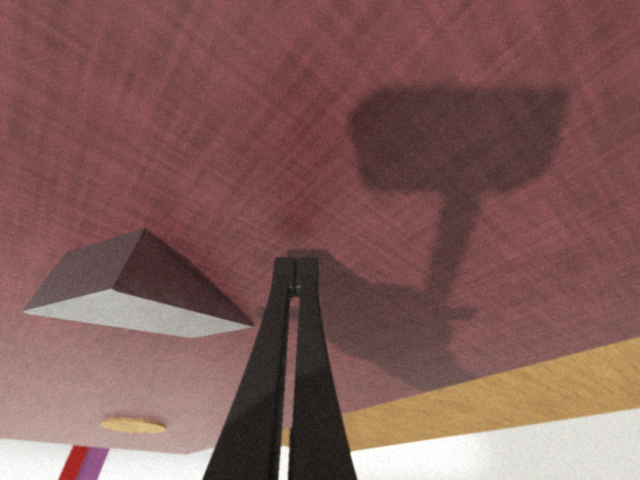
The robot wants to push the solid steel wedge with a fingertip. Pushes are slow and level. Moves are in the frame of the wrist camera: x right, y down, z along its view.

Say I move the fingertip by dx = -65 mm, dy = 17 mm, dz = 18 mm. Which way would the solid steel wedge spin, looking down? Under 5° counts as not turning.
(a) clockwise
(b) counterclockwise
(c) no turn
c

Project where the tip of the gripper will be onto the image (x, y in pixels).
(172, 292)

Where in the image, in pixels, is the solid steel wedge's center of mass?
(150, 298)
